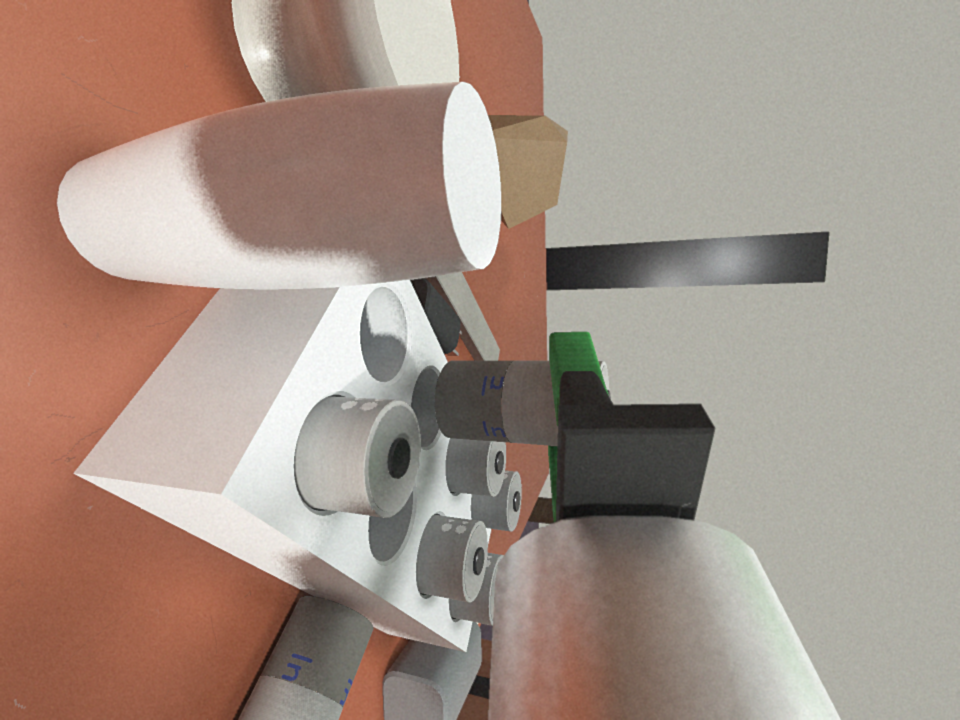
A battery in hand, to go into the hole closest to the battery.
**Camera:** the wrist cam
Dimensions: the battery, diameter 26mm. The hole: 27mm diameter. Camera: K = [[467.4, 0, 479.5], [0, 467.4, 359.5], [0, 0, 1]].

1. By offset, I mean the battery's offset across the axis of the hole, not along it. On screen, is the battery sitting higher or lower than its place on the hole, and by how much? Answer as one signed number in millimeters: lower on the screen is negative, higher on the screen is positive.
+3.3 mm
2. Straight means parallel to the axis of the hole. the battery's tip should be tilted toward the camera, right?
yes
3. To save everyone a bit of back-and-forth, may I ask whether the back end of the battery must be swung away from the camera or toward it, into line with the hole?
Away
